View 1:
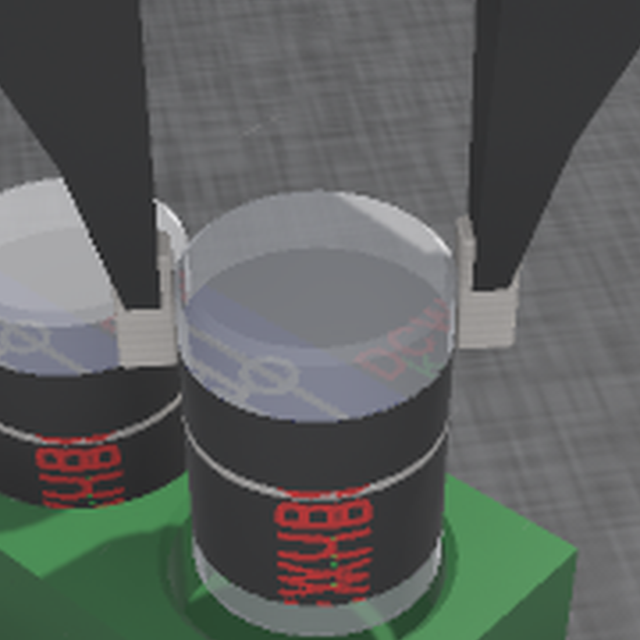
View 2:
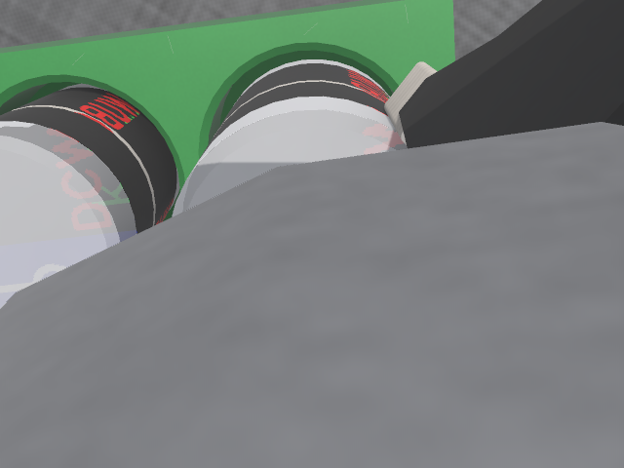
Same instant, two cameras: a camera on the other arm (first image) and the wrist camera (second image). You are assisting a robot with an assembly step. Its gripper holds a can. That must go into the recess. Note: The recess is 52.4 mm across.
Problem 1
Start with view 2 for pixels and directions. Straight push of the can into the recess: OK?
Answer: Yes. It's lined up and straight, so guide it straight in.

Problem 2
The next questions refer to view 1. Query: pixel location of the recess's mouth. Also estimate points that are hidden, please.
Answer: (307, 553)

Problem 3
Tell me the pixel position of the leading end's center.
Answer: (317, 552)

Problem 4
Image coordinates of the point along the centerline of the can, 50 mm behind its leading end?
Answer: (315, 343)

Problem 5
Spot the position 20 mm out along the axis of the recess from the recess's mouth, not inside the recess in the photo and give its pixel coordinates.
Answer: (306, 475)

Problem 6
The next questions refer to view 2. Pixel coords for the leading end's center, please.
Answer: (314, 152)

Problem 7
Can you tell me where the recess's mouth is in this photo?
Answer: (310, 158)

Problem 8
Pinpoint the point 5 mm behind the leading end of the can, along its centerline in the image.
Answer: (314, 157)

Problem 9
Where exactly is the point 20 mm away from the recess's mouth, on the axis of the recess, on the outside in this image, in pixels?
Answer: (309, 182)

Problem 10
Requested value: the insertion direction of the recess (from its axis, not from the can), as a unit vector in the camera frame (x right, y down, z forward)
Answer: [0.00, -0.38, 0.93]

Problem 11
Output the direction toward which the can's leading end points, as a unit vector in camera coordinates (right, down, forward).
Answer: [0.00, -0.38, 0.93]

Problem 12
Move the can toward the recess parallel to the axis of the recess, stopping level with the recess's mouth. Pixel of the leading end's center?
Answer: (314, 152)

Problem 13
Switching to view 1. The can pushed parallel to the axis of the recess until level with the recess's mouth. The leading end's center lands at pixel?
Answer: (317, 552)
